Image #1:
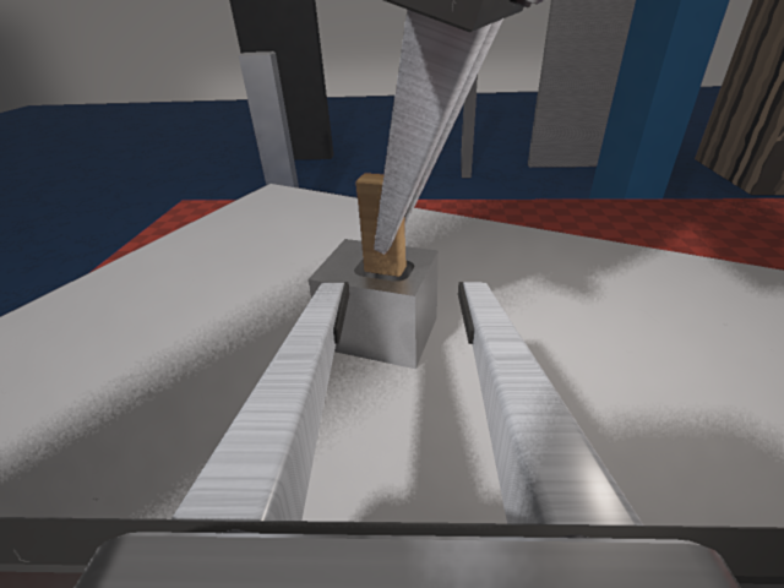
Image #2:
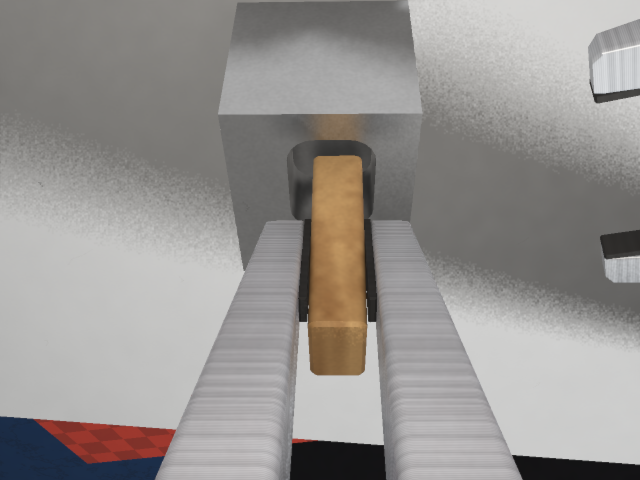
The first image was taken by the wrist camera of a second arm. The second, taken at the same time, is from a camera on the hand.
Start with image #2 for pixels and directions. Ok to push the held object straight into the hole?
Yes. It's lined up and straight, so push it straight in.
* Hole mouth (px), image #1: (384, 268)
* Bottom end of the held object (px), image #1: (385, 269)
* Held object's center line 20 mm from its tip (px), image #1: (382, 222)
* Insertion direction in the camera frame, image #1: [0.04, 0.82, 0.57]
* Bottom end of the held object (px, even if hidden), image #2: (337, 183)
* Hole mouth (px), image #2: (331, 185)
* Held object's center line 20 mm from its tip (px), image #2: (337, 268)
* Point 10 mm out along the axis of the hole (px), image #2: (331, 225)
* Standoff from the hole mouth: 0.2 mm
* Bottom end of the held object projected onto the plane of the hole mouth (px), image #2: (337, 183)
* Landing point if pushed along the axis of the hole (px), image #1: (385, 269)
